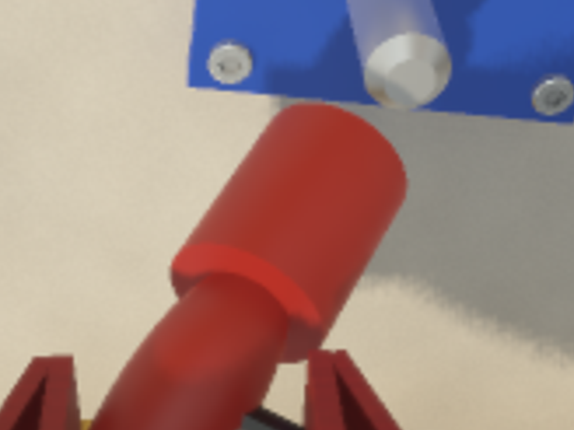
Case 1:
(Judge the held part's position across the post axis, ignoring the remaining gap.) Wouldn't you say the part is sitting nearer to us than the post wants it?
No

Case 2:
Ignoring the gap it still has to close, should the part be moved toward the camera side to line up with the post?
Yes

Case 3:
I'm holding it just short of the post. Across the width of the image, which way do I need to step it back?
To the right.

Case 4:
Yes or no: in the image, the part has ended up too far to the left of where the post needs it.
Yes

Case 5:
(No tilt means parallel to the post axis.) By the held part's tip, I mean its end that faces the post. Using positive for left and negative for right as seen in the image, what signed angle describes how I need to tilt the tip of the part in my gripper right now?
31°

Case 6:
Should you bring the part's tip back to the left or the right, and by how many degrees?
The left, 31°

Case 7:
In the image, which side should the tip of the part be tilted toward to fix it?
Left
